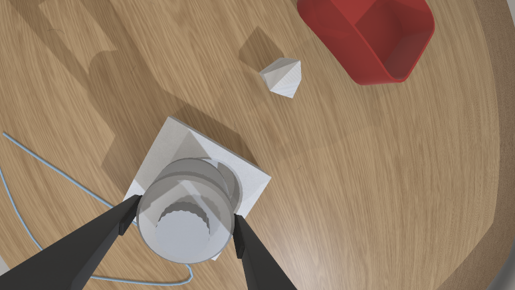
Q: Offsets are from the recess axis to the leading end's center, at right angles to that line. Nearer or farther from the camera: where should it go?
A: farther

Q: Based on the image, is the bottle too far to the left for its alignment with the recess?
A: Yes

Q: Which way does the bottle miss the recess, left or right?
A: left

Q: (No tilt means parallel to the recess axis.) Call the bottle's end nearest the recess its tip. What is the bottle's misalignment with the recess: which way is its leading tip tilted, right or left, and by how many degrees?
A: Right, 4 degrees
